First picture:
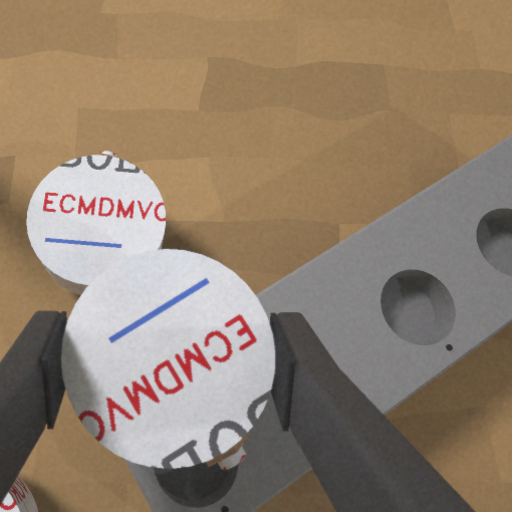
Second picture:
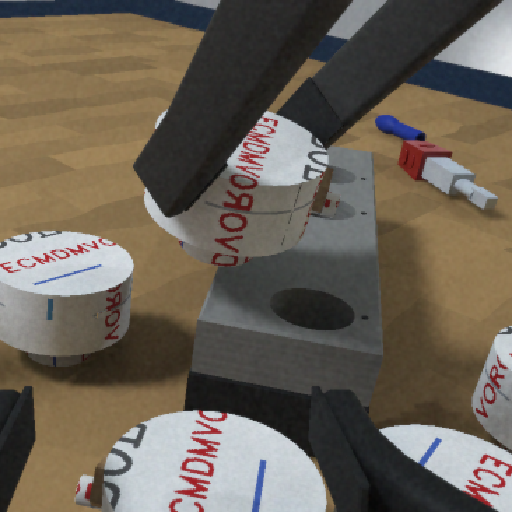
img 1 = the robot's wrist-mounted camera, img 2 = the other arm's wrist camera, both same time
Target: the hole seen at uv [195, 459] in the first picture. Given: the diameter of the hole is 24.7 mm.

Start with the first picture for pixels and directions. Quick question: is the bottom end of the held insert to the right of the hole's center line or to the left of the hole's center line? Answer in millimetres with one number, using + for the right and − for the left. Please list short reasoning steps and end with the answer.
Leading end at x=168, y=344, hole at x=195, y=459
Gap along the axis ≈ 10.7 mm
Pushed straight in, it lands at x=165, y=348
Its miss has a component of 28.9 px to the left
Scale that way ≈ 3.37 px/mm
Offset = 28.9 / 3.37 = 8.6 mm
Answer: -8.6

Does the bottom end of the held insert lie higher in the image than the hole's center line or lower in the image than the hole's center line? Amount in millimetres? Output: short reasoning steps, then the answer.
Leading end at x=168, y=344, hole at x=195, y=459
Gap along the axis ≈ 10.7 mm
Pushed straight in, it lands at x=165, y=348
Its miss has a component of 111.1 px toward the top of the picture
Scale that way ≈ 3.56 px/mm
Offset = 111.1 / 3.56 = 31.2 mm
Answer: 31.2 mm higher

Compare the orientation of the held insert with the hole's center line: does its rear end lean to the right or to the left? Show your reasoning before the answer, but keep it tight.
Leading end at x=168, y=344
30 mm back along its center line: x=168, y=353
If it were straight, that would be at x=176, y=331
The difference has a component of 8.5 px to the left
At about 4.37 px/mm, that's 8.5 / 4.37 = 1.9 mm
Its rear end leans asin(1.9 / 30) = 4° that way, so its leading end points to the right
Answer: Left

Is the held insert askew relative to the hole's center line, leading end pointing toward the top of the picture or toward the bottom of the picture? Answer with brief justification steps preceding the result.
Leading end at x=168, y=344
30 mm back along its center line: x=168, y=353
If it were straight, that would be at x=176, y=331
The difference has a component of 22.5 px toward the bottom of the picture
At about 4.46 px/mm, that's 22.5 / 4.46 = 5.0 mm
Its rear end leans asin(5.0 / 30) = 10° that way, so its leading end points toward the top of the picture
Answer: Up

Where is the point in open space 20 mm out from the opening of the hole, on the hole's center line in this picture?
x=205, y=468

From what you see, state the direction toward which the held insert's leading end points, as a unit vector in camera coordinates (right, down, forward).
[0.01, 0.15, 0.99]

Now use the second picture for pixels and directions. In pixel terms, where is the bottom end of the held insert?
x=216, y=243

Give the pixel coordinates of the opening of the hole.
x=311, y=308

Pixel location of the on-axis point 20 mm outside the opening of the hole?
x=326, y=244

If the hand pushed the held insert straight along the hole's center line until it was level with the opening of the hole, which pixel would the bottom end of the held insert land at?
x=212, y=275
